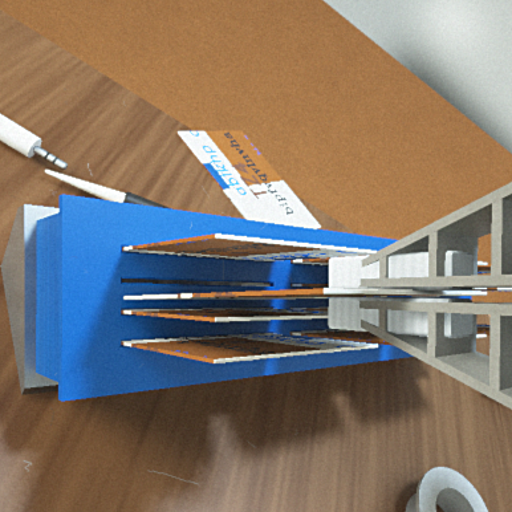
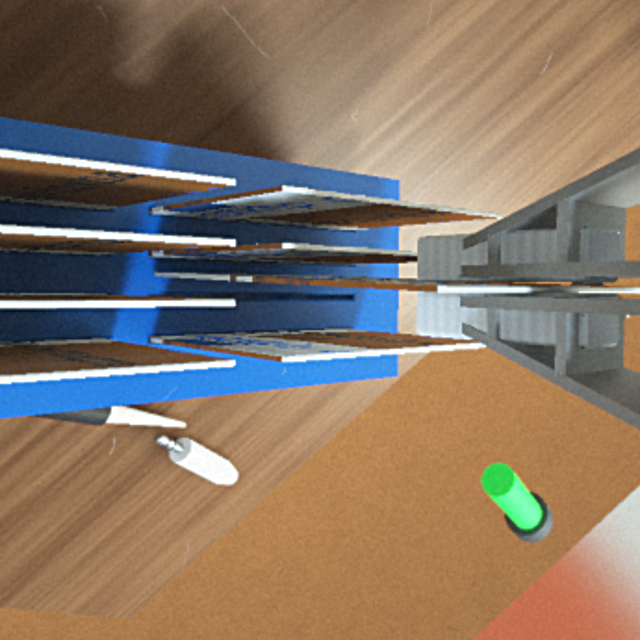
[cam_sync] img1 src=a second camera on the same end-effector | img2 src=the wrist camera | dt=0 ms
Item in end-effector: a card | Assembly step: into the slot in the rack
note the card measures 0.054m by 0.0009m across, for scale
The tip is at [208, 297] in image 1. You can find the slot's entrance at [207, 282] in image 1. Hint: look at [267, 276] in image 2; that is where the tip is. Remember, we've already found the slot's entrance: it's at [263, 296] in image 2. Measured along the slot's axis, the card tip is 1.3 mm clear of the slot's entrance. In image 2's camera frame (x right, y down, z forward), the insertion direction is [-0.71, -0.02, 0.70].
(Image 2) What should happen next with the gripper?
Move the card 5 mm toward the bottom of the picture. Then slide it straight in.
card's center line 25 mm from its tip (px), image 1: [252, 296]
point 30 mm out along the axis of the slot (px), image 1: [260, 282]
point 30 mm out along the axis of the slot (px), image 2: [338, 299]
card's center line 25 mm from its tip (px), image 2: [329, 279]
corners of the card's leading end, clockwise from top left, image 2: [160, 272], [353, 276], [353, 279], [160, 276]
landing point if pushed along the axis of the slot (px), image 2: [264, 276]
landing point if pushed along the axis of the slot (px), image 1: [206, 297]

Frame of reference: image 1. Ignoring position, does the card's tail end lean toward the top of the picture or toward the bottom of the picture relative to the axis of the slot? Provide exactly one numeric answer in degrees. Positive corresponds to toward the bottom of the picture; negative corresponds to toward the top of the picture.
-2

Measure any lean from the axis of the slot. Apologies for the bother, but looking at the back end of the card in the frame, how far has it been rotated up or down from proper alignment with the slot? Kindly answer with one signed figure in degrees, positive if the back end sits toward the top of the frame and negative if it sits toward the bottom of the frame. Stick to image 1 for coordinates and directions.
+2°

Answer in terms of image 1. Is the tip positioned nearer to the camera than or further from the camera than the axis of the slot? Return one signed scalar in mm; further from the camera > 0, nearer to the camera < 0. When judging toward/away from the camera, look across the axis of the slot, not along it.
0
